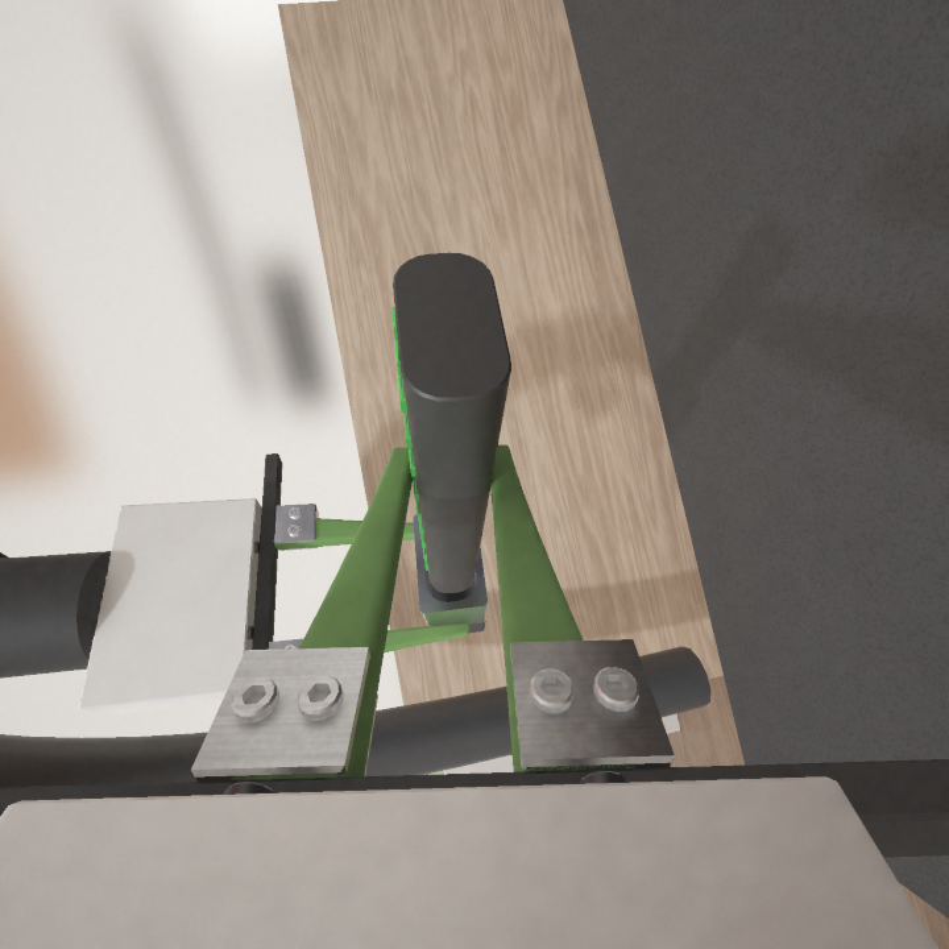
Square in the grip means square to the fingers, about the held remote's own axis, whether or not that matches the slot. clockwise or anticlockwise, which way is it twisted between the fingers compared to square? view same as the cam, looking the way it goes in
anticlockwise
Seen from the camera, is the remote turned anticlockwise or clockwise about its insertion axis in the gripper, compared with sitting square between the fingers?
Anticlockwise
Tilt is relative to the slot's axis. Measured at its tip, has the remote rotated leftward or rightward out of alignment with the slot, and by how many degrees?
Leftward, 3°
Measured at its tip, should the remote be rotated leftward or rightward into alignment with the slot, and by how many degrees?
Rightward, 3°
